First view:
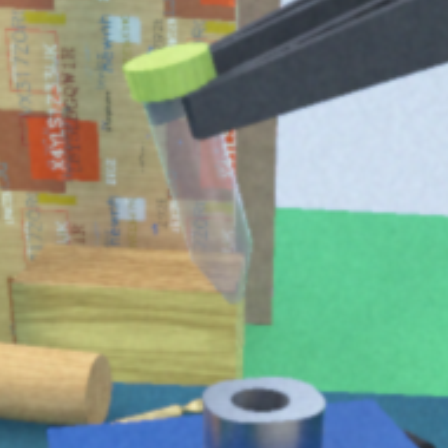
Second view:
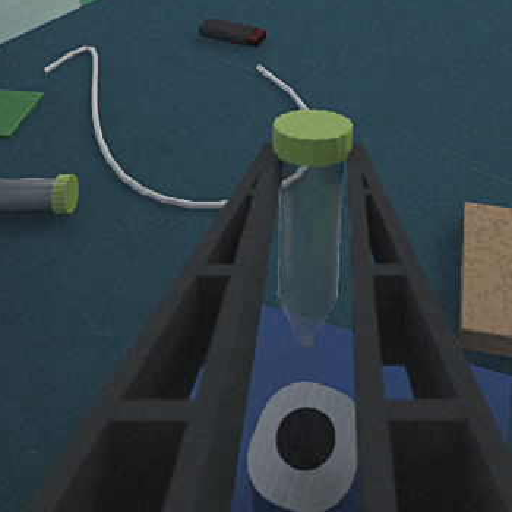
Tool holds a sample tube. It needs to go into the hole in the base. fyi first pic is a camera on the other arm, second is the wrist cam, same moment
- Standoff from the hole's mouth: 30 mm
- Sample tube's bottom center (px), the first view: [235, 300]

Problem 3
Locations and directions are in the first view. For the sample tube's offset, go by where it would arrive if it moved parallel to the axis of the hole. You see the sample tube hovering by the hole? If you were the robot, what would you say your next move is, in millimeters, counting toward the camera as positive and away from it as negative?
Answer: -4 mm

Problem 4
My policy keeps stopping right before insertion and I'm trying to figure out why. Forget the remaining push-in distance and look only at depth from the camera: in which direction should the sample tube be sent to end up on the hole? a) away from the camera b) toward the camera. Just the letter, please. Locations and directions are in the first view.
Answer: a
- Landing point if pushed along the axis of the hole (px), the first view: [234, 405]
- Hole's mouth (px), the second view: [305, 437]
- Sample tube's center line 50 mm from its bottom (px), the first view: [179, 106]
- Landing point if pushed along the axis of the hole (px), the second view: [308, 407]
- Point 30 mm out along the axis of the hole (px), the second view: [302, 369]

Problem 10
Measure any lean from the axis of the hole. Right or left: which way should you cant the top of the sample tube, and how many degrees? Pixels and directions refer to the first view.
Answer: Right, 15.3 degrees

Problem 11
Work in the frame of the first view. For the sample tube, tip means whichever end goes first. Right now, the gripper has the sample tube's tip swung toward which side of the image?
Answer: Right
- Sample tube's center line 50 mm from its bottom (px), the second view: [311, 165]

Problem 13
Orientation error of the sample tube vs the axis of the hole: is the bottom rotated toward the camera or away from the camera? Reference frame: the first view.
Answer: Away

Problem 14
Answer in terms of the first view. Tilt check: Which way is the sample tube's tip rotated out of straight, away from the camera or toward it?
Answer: The tip is rotated 7.2° away from the camera.
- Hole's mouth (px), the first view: [260, 400]
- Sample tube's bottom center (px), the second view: [306, 341]
